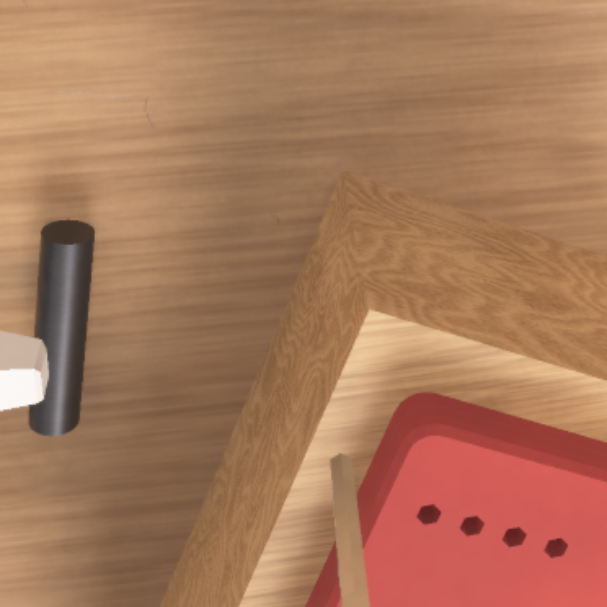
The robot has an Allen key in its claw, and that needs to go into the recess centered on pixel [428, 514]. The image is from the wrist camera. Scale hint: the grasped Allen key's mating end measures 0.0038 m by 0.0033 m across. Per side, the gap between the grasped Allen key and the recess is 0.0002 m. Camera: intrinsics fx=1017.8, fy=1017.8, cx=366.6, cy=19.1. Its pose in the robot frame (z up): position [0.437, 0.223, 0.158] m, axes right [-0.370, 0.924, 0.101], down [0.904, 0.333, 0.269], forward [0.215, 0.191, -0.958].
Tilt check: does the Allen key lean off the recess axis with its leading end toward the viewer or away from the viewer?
Away
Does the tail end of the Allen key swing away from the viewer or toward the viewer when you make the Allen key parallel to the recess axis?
Away
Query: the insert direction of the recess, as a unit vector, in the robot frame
[0.00, 0.00, -1.00]
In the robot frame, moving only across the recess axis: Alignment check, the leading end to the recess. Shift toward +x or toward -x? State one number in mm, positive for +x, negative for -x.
11
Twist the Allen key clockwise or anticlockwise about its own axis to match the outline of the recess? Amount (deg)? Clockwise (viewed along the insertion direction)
22.4° clockwise
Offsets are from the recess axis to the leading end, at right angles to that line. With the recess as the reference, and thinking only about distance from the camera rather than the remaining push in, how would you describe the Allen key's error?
Closer to the camera than the target
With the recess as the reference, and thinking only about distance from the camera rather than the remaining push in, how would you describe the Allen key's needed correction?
Further from the camera
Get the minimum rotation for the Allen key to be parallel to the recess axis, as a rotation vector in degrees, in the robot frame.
[-4, 8, 0]
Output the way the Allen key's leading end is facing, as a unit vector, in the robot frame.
[0.13, 0.07, -0.99]
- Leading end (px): [340, 463]
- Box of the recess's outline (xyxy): [416, 504, 441, 524]
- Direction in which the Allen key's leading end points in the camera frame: [-0.08, -0.12, 0.99]
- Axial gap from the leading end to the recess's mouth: 8 mm
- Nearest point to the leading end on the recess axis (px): [437, 553]
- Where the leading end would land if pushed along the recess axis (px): [336, 427]
